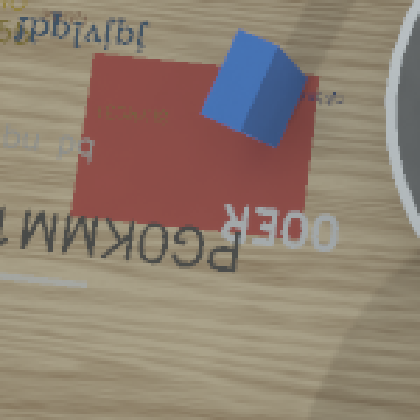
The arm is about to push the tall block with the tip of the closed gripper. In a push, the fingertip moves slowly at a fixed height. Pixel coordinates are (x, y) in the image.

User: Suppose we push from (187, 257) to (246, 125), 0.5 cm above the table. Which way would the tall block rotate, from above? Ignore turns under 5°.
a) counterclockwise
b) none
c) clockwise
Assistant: c
